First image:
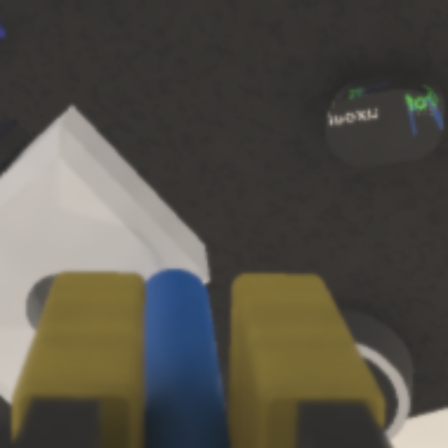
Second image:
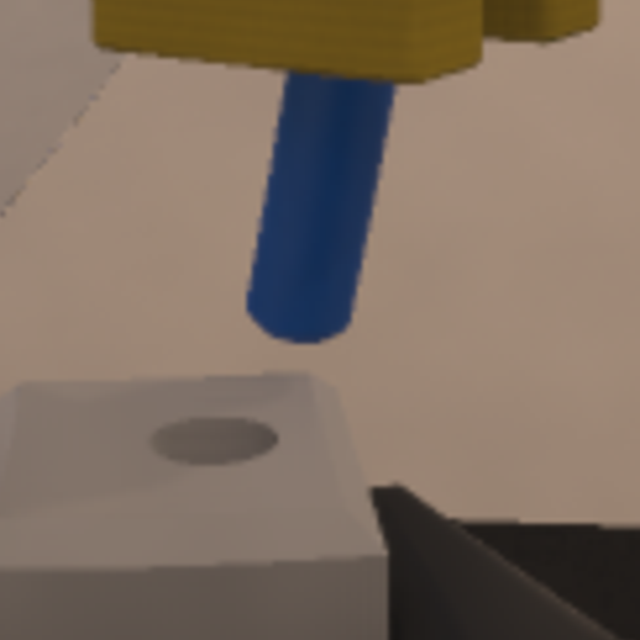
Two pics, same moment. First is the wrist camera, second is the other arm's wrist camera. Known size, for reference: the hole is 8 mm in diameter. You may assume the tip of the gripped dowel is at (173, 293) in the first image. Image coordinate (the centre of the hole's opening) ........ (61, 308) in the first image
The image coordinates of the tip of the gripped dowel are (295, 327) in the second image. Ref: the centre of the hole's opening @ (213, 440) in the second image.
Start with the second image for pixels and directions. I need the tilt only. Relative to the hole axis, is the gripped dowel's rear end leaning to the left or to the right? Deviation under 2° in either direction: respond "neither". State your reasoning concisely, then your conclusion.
Tip at (295, 327)
10 mm back along its center line: (321, 190)
If it were straight, that would be at (292, 184)
The difference has a component of 27.9 px to the right
At about 15.12 px/mm, that's 27.9 / 15.12 = 1.8 mm
Its rear end leans asin(1.8 / 10) = 10° that way, so its tip points to the left
=> right
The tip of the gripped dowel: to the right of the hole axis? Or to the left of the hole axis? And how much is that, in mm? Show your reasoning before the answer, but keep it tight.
Tip at (295, 327), hole at (213, 440)
Gap along the axis ≈ 3.5 mm
Pushed straight in, it lands at (296, 375)
Its miss has a component of 83.7 px to the right
Scale that way ≈ 15.45 px/mm
Offset = 83.7 / 15.45 = 5.4 mm
=> 5.4 mm right
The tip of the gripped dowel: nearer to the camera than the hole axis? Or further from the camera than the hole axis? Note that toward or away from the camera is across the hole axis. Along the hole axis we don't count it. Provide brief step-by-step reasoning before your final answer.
The second image: tip at (295, 327), hole at (213, 440)
The first image: tip at (173, 293), hole at (61, 308)
Let g be the gap along the axis, d the offset away from the second image's camera, and s the offset to the right in the second image
s ≈ 5.4 mm
In the second image it looks 7.5 mm out along the axis: 0.92 g + 0.38 d - 0.01 s = 7.5
In the first image it looks -4.8 mm out along the axis: 0.36 g - 0.78 d + 0.51 s = -4.8
Solving: g = 3.5 mm, d = 11.3 mm
=> further
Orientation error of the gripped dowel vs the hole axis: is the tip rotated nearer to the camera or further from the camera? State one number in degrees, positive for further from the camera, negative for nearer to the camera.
+6
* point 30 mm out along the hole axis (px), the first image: (20, 440)
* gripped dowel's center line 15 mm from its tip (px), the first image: (180, 379)
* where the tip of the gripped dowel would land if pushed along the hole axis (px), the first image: (172, 282)
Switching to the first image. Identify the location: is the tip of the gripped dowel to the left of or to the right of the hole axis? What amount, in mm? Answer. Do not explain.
11.5 mm right
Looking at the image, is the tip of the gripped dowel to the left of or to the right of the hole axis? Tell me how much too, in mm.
11.5 mm right
